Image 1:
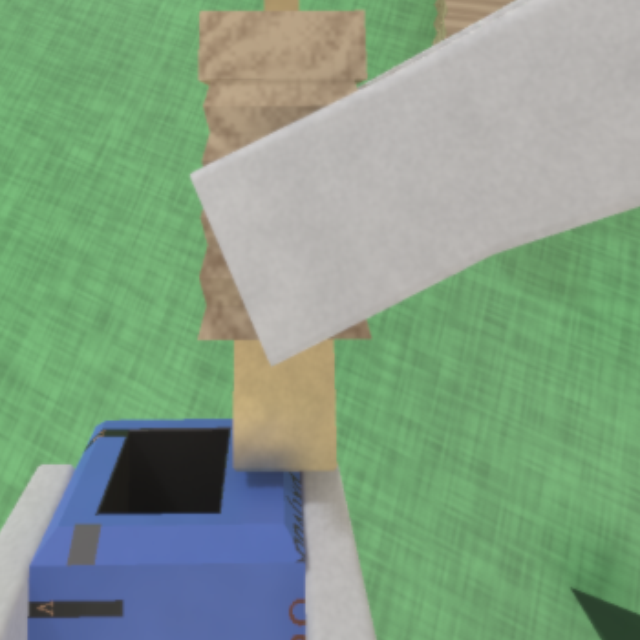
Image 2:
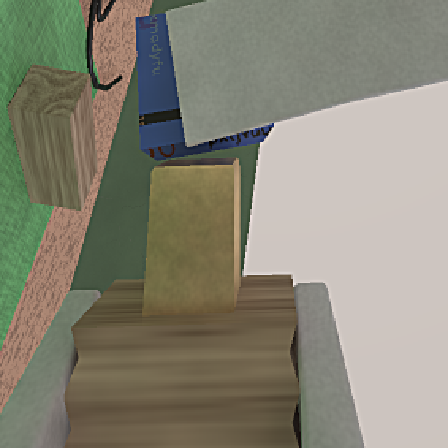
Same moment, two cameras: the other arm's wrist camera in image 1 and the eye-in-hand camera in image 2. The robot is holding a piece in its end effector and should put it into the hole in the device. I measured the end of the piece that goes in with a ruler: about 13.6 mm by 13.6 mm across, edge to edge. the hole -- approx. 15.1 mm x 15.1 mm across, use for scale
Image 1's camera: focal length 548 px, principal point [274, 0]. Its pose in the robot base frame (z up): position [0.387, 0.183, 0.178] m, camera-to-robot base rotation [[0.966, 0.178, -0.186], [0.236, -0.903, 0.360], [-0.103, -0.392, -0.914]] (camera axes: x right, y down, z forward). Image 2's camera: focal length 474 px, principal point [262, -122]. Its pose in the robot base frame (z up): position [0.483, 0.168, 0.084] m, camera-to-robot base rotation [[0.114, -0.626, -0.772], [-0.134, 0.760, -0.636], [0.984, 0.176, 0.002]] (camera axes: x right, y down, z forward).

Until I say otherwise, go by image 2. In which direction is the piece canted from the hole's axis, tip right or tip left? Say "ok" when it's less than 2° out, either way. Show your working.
Tip at [198, 161]
30 mm back along its center line: [192, 394]
If it were straight, that would be at [217, 390]
The difference has a component of 26.1 px left
At about 6.91 px/mm, that's 26.1 / 6.91 = 3.8 mm
Its back end leans asin(3.8 / 30) = 7° that way, so its tip points right
Answer: Right

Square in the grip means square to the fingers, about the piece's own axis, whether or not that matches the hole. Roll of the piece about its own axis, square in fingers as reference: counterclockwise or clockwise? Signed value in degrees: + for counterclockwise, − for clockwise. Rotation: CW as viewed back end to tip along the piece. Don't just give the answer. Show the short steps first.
Across its tip, its midline runs from [162, 163] to [235, 160]
Square in the fingers, that would run from [162, 163] to [235, 160]
So it's rolled about 0°
Answer: 0

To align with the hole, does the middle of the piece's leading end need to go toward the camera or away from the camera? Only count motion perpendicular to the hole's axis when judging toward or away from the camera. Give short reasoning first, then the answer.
Image 2: tip at [198, 161], hole at [220, 144]
Image 1: tip at [284, 443], hole at [170, 466]
Let g be the gap along the axis, d the offset away from image 2's camera, and s the offset to the right in image 2
s ≈ -4.3 mm
In image 2 it looks 2.0 mm out along the axis: 1.0 g - 0.05 d = 2.0
In image 1 it looks 15.9 mm across the axis (right is positive): -0.95 d - 0.31 s = 15.9
Solving: g = 1.2 mm, d = -15.3 mm
Answer: Away

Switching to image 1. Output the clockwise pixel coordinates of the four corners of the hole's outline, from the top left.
[129, 429], [229, 428], [219, 511], [97, 513]

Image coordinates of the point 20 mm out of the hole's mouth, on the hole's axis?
[170, 314]

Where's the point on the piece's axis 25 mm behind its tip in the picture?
[282, 253]

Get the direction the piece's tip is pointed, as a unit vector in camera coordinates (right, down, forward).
[0.00, 0.98, -0.22]

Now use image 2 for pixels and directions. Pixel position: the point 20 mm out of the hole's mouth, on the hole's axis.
[232, 263]

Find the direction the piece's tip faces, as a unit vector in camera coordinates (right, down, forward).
[-0.03, -0.90, 0.44]

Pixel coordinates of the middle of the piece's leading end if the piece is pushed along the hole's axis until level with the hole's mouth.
[198, 153]

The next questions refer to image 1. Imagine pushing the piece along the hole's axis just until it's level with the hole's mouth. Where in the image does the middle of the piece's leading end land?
[284, 452]
